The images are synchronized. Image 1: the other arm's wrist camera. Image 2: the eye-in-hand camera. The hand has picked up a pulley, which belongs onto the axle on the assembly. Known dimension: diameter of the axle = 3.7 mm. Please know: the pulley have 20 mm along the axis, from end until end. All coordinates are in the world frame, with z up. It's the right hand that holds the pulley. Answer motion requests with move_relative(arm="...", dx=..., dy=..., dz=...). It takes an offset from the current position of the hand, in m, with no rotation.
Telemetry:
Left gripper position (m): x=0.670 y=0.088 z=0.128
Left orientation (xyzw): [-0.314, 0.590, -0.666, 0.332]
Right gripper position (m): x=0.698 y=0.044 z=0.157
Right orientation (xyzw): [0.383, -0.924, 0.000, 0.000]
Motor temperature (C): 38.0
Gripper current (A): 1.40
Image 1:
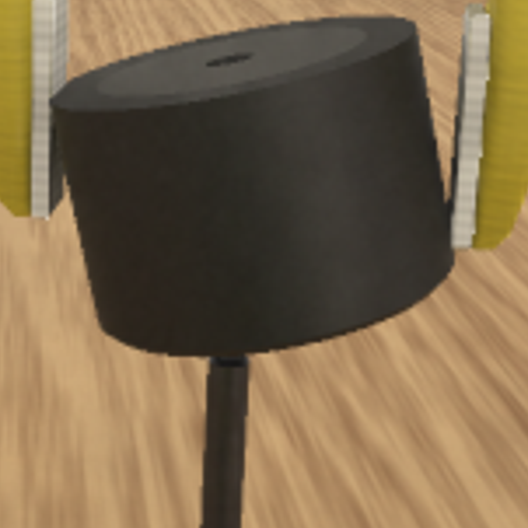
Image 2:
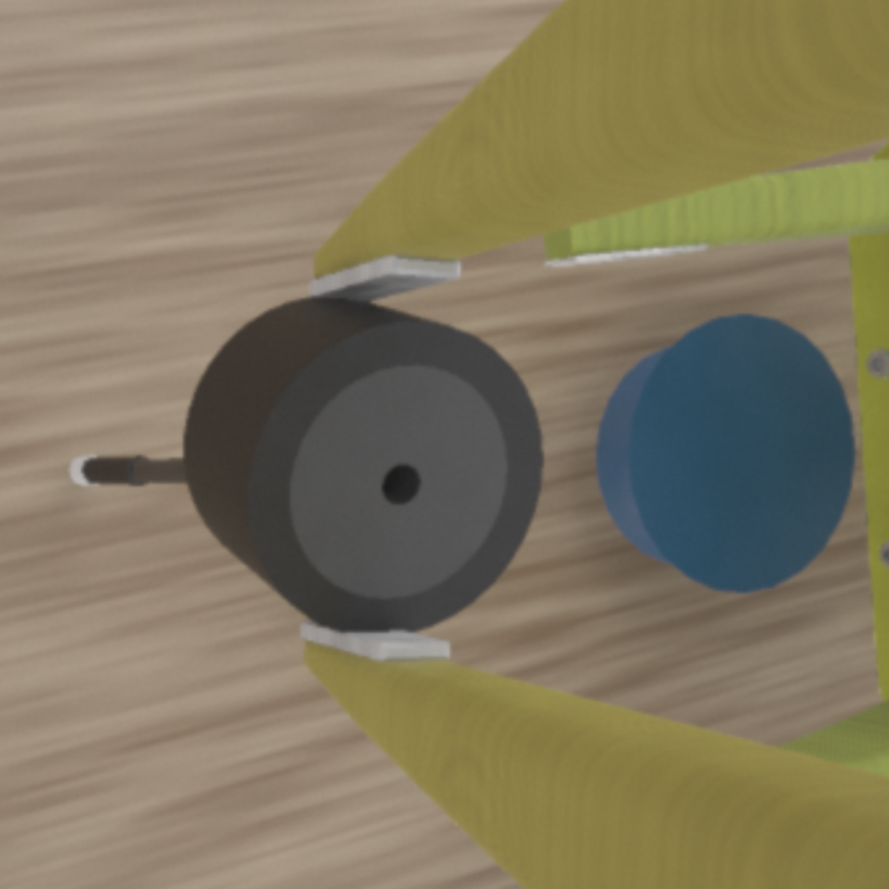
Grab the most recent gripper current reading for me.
1.40 A

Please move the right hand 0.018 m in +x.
move_relative(arm="right", dx=0.018, dy=0.000, dz=0.000)
